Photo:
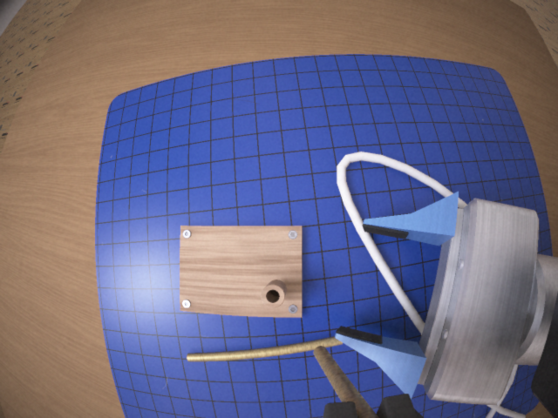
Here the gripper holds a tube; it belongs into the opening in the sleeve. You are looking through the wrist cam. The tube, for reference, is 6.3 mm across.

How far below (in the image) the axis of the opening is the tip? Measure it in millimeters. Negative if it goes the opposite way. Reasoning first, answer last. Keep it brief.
Tip at [320, 351], opening at [272, 296]
Gap along the axis ≈ 13.9 mm
Pushed straight in, it lands at [317, 342]
Its miss has a component of 46.4 px down in the image
Scale that way ≈ 1.86 px/mm
Offset = 46.4 / 1.86 = 24.9 mm
Answer: 24.9

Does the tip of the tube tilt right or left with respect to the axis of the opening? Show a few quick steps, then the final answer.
Tip at [320, 351]
50 mm back along its center line: [359, 409]
If it were straight, that would be at [334, 409]
The difference has a component of 25.4 px right
At about 3.4 px/mm, that's 25.4 / 3.4 = 7.5 mm
Its rear end leans asin(7.5 / 50) = 9° that way, so its tip points left
Answer: left

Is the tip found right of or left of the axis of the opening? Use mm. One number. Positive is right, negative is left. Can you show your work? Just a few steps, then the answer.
Tip at [320, 351], opening at [272, 296]
Gap along the axis ≈ 13.9 mm
Pushed straight in, it lands at [317, 342]
Its miss has a component of 45.4 px right
Scale that way ≈ 1.98 px/mm
Offset = 45.4 / 1.98 = 22.9 mm
Answer: 22.9

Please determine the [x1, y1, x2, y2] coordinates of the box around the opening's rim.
[266, 289, 279, 302]

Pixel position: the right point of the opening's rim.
[279, 296]

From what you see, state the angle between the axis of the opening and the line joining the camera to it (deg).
10

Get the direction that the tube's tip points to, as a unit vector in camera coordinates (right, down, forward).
[-0.10, 0.15, 0.98]
